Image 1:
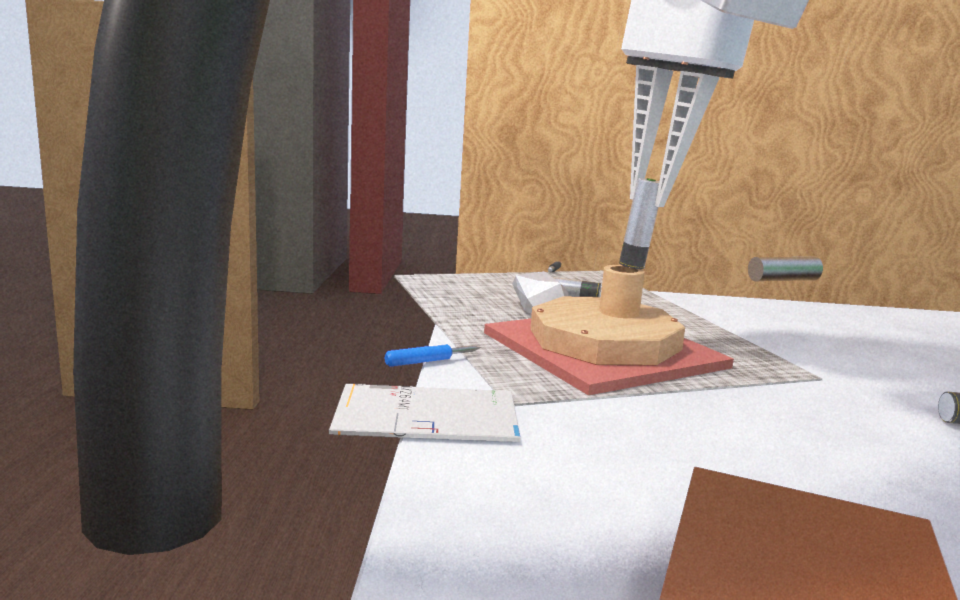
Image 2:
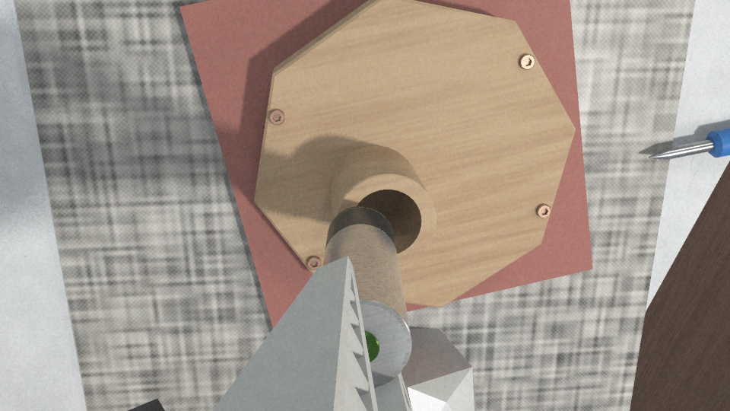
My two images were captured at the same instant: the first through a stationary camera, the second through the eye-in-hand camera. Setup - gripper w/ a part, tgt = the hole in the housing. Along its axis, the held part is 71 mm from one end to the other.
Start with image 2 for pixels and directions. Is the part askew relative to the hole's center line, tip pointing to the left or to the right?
right

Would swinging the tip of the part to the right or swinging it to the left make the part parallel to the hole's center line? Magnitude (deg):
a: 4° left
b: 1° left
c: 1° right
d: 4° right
a

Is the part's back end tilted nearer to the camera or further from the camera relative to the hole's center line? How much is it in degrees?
nearer, 5°

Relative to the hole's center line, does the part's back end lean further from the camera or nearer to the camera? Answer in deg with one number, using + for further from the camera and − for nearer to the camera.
-5

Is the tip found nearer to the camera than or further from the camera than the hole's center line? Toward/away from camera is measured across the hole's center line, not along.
further

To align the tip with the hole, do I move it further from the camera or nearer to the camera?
nearer

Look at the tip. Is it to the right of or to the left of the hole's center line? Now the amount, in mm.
left, 9.1 mm
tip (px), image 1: [631, 265]
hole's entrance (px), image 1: [624, 269]
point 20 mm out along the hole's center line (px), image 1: [627, 245]
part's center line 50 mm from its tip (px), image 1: [645, 205]
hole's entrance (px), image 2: [386, 223]
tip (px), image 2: [360, 237]
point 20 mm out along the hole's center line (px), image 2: [395, 248]
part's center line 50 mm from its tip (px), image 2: [361, 305]
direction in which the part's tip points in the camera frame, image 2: [-0.01, -0.28, 0.96]
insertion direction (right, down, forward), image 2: [-0.10, -0.33, 0.94]
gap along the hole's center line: 2.1 mm
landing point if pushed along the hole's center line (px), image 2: [359, 235]
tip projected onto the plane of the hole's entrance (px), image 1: [631, 268]
